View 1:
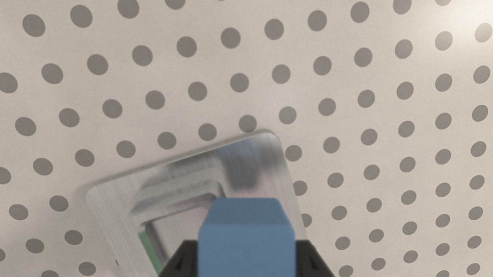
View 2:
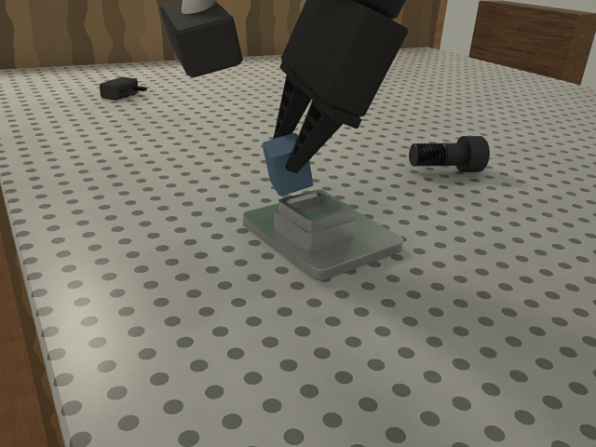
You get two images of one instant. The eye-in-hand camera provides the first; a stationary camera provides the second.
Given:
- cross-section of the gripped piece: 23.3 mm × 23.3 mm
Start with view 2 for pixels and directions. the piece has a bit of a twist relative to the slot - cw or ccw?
cw
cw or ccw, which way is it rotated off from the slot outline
cw
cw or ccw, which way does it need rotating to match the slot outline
ccw
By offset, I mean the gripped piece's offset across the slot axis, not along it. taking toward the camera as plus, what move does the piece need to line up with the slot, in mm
+18 mm
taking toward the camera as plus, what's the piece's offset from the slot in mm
-18 mm
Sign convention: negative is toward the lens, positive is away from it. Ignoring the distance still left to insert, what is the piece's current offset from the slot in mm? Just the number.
18
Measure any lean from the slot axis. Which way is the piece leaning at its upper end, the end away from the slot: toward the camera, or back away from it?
Toward the camera
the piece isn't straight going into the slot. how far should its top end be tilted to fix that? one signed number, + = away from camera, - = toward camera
+9°
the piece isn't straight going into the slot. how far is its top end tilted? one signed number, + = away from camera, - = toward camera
-9°
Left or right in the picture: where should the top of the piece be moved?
Right
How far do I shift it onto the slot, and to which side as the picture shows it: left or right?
16 mm to the right
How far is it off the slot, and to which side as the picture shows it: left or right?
16 mm to the left
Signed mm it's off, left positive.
16 mm
